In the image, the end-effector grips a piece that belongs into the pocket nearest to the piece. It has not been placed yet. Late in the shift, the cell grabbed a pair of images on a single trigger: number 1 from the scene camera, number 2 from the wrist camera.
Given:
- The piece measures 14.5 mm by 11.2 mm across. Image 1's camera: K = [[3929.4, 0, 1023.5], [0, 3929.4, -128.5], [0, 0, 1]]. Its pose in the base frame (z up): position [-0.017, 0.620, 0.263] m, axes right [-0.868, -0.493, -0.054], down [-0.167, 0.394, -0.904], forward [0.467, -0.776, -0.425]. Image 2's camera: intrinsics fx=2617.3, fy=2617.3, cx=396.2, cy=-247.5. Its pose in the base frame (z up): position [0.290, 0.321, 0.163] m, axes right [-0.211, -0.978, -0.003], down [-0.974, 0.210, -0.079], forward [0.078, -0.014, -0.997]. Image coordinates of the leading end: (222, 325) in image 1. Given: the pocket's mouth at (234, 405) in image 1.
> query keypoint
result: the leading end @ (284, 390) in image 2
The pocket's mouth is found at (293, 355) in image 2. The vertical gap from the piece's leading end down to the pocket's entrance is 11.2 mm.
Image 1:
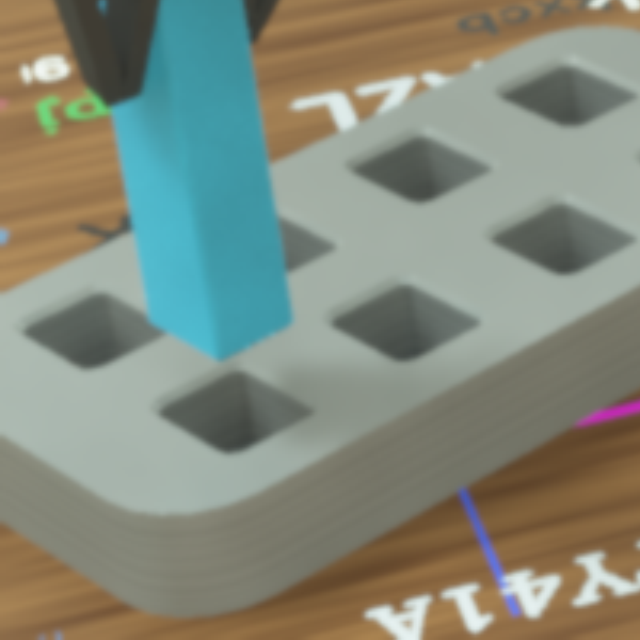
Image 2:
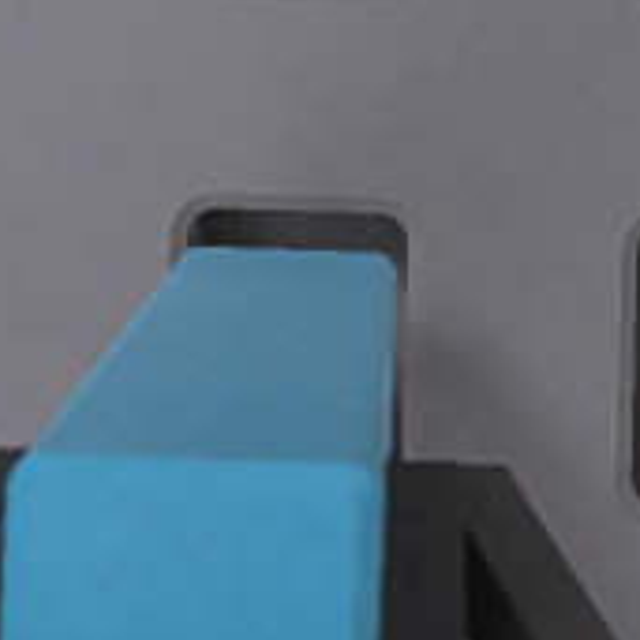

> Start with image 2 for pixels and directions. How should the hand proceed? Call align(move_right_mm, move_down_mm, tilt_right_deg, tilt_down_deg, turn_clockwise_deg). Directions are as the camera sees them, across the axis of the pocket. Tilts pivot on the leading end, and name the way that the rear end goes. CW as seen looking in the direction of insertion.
align(0.0, -0.1, 0, 0, 0)
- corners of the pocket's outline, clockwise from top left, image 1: (152, 405), (238, 360), (318, 406), (231, 452)
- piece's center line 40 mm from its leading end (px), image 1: (170, 22)
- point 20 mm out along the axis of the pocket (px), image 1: (210, 259)
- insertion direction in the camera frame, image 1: [0.05, 0.90, 0.42]
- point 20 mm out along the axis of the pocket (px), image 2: (275, 417)
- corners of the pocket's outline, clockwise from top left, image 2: (187, 208), (409, 215), (400, 503), (175, 495)
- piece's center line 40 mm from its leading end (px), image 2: (228, 570)
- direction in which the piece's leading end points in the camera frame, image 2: [0.01, 0.08, 1.00]
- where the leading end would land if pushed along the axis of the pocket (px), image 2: (293, 358)
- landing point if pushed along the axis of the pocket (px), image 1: (235, 406)
